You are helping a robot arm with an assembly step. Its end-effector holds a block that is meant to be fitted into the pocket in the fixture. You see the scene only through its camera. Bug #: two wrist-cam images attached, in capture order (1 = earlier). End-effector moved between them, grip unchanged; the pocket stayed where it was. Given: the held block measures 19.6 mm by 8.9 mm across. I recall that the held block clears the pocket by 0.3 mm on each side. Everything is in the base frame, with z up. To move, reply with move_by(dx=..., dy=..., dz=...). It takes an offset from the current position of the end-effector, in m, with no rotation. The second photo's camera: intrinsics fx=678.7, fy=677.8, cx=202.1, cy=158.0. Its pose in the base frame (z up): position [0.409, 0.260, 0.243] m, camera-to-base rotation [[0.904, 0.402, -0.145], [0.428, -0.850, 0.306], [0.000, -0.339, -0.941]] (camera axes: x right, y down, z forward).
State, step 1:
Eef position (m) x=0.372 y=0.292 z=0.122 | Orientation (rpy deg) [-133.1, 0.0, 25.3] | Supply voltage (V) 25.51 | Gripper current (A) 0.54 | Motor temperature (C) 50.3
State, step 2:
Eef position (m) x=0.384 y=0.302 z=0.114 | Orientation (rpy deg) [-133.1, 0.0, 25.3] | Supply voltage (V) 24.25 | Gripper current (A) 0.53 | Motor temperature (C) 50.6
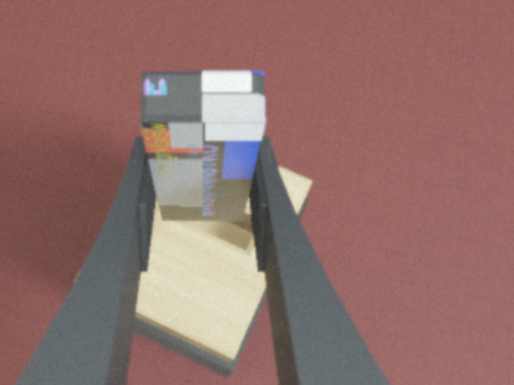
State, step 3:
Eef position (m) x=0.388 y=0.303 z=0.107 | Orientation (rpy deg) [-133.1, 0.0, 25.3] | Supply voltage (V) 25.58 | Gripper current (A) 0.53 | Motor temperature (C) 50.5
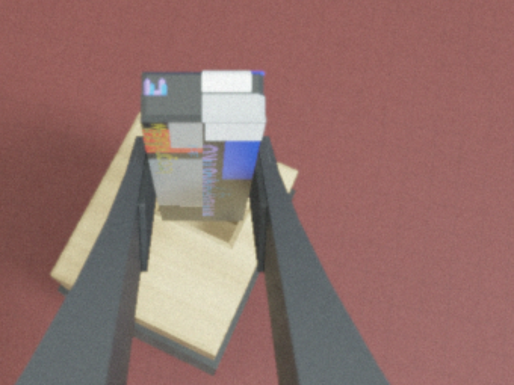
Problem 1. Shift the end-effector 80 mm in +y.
move_by(dx=0.000, dy=0.080, dz=0.000)

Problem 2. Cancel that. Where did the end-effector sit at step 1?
x=0.372 y=0.292 z=0.122

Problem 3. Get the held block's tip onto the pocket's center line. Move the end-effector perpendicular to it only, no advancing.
move_by(dx=-0.001, dy=0.001, dz=0.000)
